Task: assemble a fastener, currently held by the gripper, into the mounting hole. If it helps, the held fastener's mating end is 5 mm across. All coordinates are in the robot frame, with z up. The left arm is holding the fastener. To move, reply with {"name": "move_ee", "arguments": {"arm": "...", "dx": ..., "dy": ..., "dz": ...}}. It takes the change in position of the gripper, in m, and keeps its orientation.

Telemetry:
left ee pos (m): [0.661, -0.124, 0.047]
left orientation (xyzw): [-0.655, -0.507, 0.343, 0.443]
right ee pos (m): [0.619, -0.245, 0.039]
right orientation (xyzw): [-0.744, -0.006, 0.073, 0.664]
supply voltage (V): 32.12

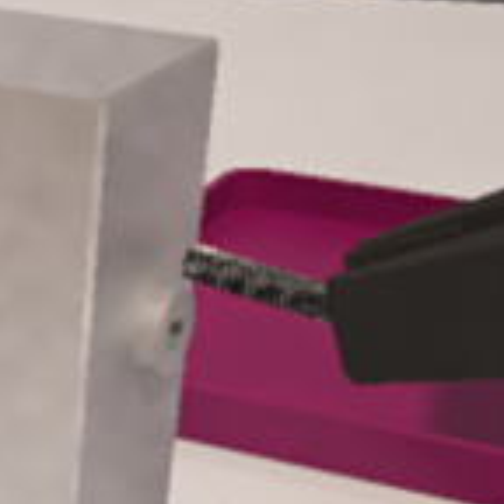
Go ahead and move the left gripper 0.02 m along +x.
{"name": "move_ee", "arguments": {"arm": "left", "dx": 0.020, "dy": 0.000, "dz": 0.000}}
